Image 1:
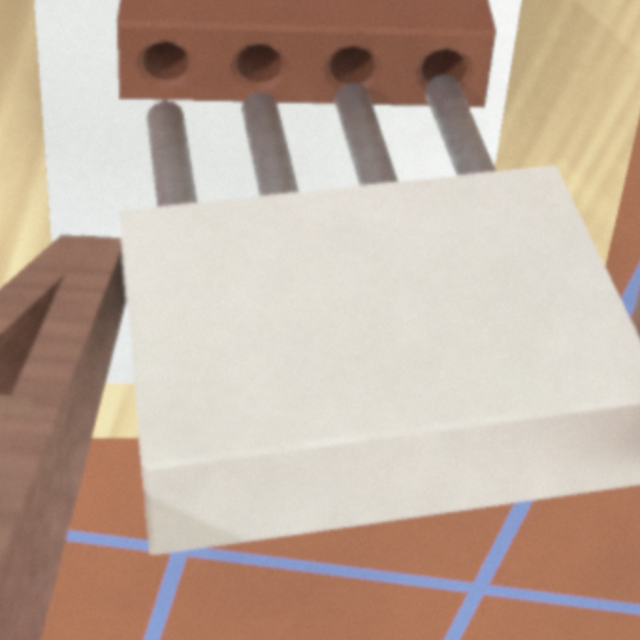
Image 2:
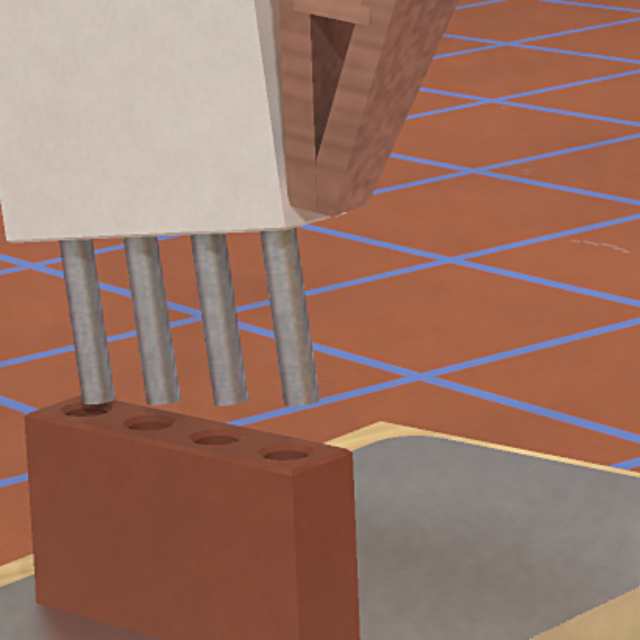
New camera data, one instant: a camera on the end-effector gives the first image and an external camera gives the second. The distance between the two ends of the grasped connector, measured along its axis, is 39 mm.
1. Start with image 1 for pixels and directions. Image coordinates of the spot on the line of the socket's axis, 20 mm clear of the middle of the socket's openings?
(313, 222)
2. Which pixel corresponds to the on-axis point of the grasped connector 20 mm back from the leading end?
(351, 267)
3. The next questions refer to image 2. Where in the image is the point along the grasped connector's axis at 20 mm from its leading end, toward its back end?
(166, 184)
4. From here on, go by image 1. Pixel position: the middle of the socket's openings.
(306, 67)
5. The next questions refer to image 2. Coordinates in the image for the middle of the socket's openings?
(182, 429)
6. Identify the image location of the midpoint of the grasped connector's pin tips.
(197, 401)
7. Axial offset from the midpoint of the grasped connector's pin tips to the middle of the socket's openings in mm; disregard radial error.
2.1 mm
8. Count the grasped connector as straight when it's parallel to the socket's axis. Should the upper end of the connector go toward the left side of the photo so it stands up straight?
No
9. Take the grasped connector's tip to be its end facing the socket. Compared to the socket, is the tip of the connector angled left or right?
Right.
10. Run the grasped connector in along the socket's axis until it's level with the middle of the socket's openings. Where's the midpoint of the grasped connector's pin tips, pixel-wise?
(198, 423)
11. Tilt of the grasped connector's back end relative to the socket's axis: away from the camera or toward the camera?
away
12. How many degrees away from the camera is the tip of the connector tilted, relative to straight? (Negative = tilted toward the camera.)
-7°
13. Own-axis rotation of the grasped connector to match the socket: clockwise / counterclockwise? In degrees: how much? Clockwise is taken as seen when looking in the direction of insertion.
2 degrees clockwise
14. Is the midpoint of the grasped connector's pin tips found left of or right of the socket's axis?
right
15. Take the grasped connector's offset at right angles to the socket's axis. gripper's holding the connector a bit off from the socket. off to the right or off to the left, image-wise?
to the right
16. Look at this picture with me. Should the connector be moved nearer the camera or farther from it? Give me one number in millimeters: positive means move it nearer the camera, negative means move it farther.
+1.6 mm
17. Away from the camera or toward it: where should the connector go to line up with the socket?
Toward it
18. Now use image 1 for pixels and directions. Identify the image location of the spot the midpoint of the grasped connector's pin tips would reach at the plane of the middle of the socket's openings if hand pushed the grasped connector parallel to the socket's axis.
(305, 88)
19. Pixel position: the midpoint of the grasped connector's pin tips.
(305, 102)
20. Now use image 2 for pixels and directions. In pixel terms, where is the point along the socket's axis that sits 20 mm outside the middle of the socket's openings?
(171, 213)
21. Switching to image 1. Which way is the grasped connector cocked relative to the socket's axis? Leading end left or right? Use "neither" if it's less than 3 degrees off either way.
left
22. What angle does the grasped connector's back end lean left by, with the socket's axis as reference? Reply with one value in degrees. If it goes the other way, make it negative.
-8
